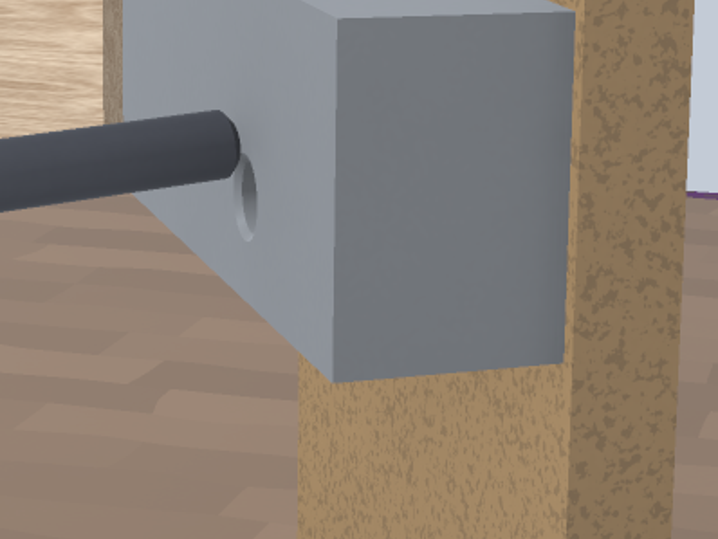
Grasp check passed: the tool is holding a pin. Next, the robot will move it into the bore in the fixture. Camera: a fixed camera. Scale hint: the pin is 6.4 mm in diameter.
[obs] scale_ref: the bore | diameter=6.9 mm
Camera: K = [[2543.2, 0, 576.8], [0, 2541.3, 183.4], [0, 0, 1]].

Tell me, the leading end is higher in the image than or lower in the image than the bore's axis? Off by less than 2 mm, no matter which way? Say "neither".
higher
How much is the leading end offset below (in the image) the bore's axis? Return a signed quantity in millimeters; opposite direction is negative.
-5.0
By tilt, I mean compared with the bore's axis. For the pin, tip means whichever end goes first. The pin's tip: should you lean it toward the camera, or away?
toward
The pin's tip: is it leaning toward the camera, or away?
away
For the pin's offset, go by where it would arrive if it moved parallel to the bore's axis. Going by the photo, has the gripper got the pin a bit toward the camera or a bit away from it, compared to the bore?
A bit toward the camera, 1.1 mm.
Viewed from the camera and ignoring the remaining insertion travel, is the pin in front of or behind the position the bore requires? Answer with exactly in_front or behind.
in_front
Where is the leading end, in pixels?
[229, 143]
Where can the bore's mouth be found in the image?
[245, 197]
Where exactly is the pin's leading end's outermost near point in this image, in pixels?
[240, 141]
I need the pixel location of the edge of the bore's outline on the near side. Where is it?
[255, 196]
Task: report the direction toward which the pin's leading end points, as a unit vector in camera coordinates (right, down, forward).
[0.84, -0.14, 0.53]
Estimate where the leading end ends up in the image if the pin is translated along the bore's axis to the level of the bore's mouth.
[245, 142]
